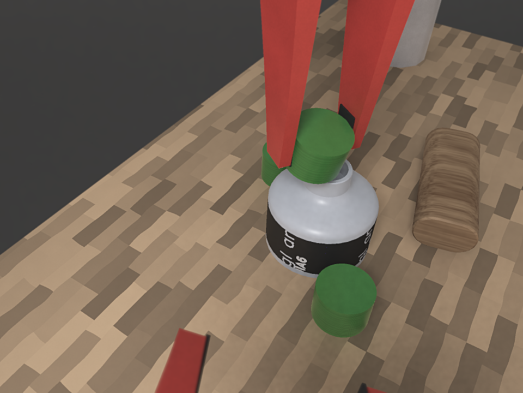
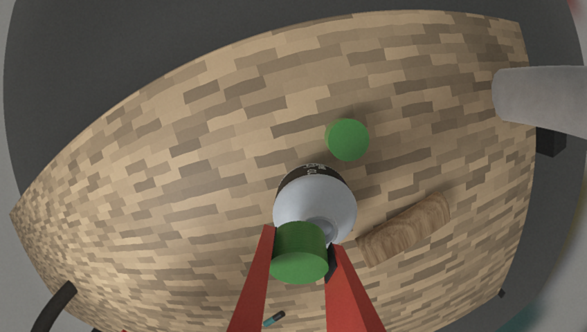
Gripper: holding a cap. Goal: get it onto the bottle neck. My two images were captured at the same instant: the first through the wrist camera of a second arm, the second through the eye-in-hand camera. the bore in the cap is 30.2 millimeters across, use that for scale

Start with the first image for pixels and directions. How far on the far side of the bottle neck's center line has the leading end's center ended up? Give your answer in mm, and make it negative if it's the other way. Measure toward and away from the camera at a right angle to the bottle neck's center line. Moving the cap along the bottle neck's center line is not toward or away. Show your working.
The first image: leading end at (311, 160), bottle neck at (328, 167)
The second image: leading end at (298, 239), bottle neck at (318, 233)
Let g be the gap along the axis, d the offset away from the first image's camera, and s the offset to the right in the first image
s ≈ -10.6 mm
In the first image it looks 2.5 mm out along the axis: 0.77 g + 0.64 d + 0.01 s = 2.5
In the second image it looks -13.1 mm across the axis (right is positive): 0.89 d + 0.45 s = -13.1
Solving: g = 11.2 mm, d = -9.4 mm
=> -9.4

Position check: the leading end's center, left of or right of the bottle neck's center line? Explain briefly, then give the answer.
Leading end at (311, 160), bottle neck at (328, 167)
Gap along the axis ≈ 11.2 mm
Pushed straight on, it lands at (309, 174)
Its miss has a component of 17.8 px left
Scale that way ≈ 1.69 px/mm
Offset = 17.8 / 1.69 = 10.5 mm
=> left

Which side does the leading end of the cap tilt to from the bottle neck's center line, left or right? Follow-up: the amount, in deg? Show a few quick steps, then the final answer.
Leading end at (311, 160)
20 mm back along its center line: (321, 136)
If it were straight, that would be at (315, 131)
The difference has a component of 6.6 px right
At about 1.84 px/mm, that's 6.6 / 1.84 = 3.6 mm
Its back end leans asin(3.6 / 20) = 10° that way, so its leading end points left
=> left, 10°

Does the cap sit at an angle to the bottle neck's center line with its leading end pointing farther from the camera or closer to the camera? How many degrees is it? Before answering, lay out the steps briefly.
Leading end at (311, 160)
20 mm back along its center line: (321, 136)
If it were straight, that would be at (315, 131)
The difference has a component of 3.3 px closer to the camera
At about 1.1 px/mm, that's 3.3 / 1.1 = 3.0 mm
Its back end leans asin(3.0 / 20) = 9° that way, so its leading end points farther from the camera
=> farther, 9°
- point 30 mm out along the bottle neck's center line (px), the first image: (335, 126)
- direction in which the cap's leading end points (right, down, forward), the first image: [-0.18, 0.58, 0.80]
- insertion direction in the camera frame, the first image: [-0.04, 0.72, 0.69]
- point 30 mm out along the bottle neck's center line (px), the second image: (322, 260)
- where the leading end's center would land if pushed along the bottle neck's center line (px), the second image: (298, 230)

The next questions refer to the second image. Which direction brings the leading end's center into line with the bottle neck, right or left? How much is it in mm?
right, 13.4 mm

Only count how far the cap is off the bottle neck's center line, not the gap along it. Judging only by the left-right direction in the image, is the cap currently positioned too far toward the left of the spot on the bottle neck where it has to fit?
Yes

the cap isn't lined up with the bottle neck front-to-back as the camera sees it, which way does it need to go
back, away from the camera

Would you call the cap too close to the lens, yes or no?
Yes
